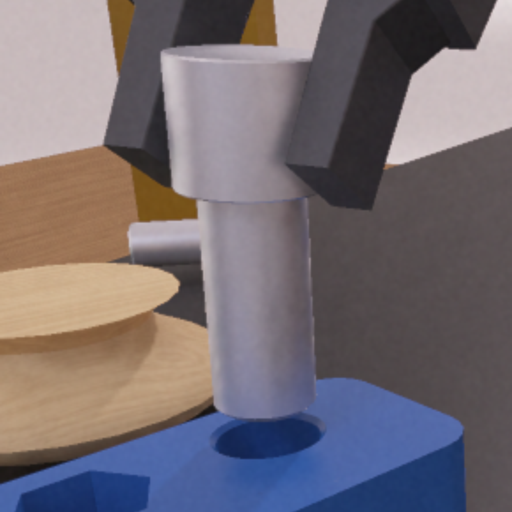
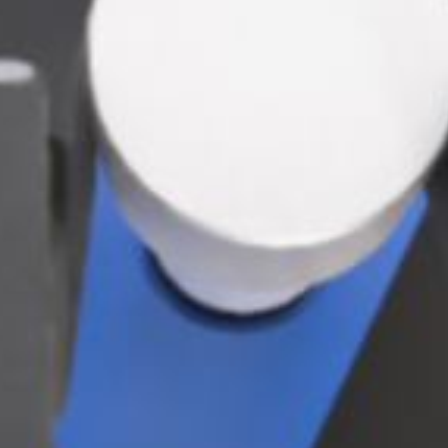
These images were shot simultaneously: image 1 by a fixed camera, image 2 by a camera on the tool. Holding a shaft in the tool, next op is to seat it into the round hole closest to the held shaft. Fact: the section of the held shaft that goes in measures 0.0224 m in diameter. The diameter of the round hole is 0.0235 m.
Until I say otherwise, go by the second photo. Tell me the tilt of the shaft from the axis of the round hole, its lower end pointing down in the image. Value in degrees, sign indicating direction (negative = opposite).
0
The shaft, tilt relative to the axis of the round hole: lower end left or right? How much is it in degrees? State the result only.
2 degrees right
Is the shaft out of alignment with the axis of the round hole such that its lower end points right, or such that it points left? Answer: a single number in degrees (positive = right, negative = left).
2
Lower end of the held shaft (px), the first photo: (266, 403)
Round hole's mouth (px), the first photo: (268, 433)
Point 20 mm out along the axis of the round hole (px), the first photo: (259, 352)
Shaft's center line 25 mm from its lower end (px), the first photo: (259, 299)
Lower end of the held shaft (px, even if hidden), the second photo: (242, 218)
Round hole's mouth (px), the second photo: (237, 226)
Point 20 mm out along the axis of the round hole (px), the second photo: (251, 195)
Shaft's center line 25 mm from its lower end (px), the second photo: (250, 177)
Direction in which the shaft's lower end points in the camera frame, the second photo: [0.00, 0.33, 0.94]
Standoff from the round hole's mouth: 7.3 mm
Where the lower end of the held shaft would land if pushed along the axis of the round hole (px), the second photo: (237, 229)
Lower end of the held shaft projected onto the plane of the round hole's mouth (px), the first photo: (269, 433)
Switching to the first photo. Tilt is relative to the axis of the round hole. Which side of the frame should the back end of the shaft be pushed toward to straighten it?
Left
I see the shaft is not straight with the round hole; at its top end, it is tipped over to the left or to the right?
It is tipped to the right.
